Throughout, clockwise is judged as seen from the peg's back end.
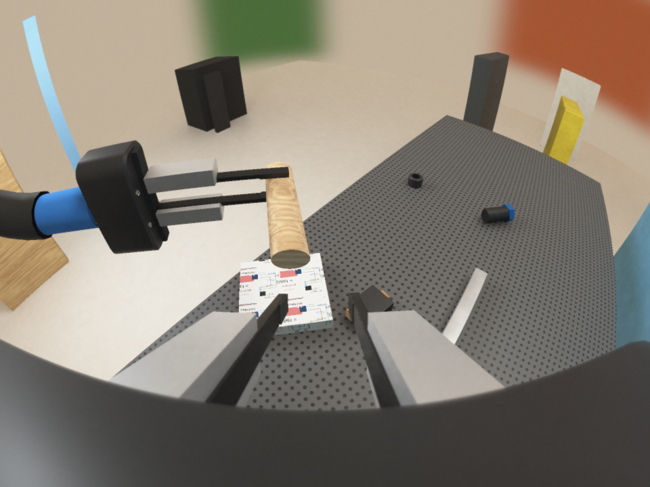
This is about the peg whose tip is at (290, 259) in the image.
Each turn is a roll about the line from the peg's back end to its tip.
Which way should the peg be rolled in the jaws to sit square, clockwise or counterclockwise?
Clockwise
